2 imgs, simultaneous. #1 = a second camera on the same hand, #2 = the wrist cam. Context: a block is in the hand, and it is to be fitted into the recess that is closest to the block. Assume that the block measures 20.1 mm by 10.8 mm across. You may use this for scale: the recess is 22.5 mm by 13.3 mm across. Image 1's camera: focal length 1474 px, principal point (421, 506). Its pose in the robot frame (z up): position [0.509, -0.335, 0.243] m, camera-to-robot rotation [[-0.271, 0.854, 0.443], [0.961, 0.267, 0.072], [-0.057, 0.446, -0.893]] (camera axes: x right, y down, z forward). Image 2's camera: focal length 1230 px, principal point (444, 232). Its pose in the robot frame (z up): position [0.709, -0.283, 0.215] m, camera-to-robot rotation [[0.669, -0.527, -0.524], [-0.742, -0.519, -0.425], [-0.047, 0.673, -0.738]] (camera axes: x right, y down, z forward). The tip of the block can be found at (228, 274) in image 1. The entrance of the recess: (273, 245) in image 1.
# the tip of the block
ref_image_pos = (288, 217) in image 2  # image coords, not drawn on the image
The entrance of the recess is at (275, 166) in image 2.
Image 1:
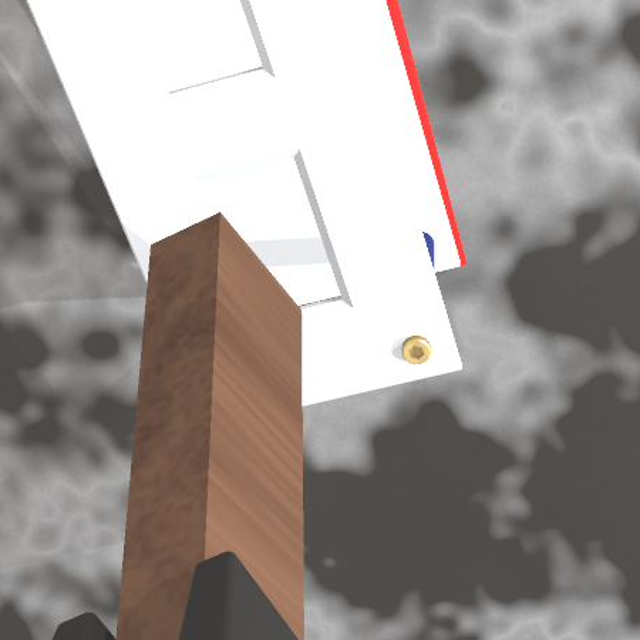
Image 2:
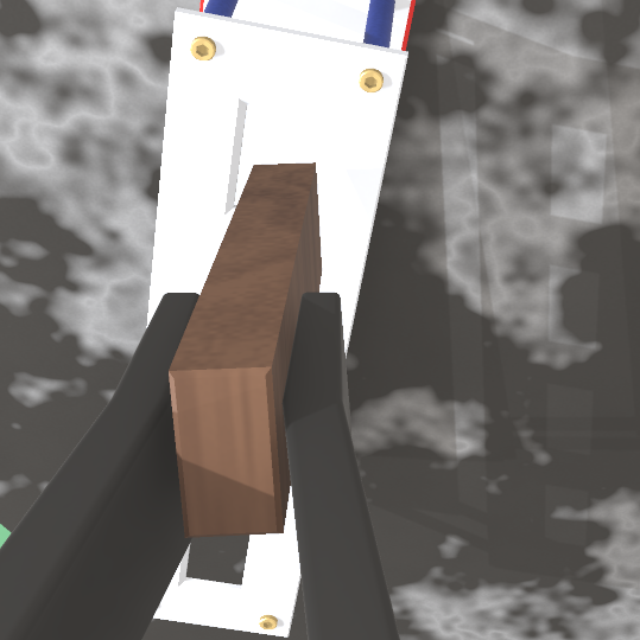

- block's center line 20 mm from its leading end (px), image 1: (224, 382)
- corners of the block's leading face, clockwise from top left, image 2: (257, 167), (312, 165), (318, 266), (265, 268)
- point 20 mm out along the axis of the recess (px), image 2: (259, 225)
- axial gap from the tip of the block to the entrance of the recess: 12.0 mm
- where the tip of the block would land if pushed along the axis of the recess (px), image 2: (296, 182)
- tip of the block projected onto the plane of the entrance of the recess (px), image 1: (238, 236)
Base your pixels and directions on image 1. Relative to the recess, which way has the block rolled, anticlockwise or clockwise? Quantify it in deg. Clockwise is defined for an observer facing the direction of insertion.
13 degrees anticlockwise
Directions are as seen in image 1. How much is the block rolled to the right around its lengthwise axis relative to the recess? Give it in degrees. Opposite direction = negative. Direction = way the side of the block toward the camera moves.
-13
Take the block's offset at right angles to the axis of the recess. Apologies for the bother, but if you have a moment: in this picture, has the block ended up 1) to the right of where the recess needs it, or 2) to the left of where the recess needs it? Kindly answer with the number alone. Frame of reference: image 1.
2
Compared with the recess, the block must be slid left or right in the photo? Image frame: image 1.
Right
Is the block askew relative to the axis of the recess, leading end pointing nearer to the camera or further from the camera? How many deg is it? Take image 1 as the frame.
14 degrees nearer
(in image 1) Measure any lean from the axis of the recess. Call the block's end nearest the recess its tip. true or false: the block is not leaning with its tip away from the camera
true
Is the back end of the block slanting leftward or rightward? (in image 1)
It slants rightward.
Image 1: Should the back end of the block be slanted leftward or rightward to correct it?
It should be slanted leftward.
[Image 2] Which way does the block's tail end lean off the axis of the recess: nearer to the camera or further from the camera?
nearer
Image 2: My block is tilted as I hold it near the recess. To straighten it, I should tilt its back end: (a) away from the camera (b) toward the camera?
a
